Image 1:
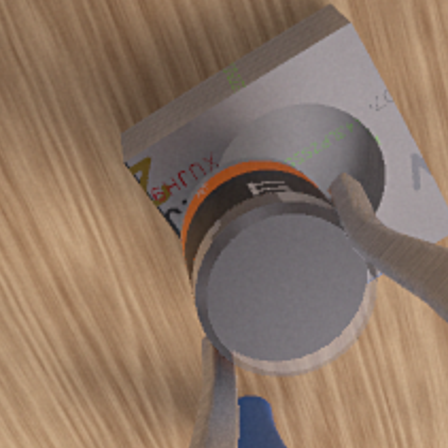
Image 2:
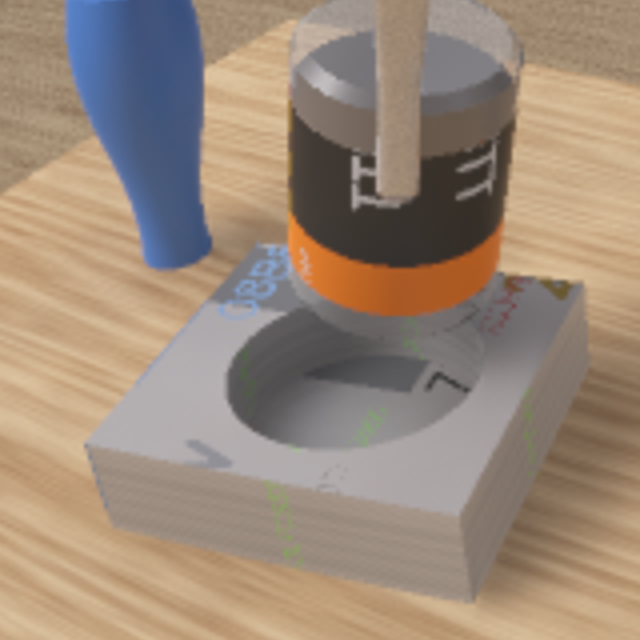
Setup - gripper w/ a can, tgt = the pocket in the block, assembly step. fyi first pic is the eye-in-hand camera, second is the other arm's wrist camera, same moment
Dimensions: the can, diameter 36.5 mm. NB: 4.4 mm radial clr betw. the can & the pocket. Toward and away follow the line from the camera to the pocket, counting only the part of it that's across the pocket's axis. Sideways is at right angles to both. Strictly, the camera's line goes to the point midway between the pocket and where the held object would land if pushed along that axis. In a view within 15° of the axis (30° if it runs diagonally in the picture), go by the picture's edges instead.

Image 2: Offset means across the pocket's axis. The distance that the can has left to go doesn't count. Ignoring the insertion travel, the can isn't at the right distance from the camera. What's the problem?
It's too far from the camera.
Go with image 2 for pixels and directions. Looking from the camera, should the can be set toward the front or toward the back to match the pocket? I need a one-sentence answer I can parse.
It should be set toward the front.
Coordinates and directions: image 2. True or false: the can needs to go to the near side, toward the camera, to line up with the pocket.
True
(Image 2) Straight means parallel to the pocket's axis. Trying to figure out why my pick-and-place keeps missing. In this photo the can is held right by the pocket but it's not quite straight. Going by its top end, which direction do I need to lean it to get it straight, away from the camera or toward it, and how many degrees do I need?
Away from the camera, 10°
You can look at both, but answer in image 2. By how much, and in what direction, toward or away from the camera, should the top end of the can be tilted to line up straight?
10° away from the camera
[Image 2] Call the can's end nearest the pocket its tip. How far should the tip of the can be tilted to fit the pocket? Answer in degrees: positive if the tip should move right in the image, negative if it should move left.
+8°
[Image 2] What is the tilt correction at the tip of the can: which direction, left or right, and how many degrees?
Right, 8°
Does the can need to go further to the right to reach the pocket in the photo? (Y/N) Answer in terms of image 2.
N
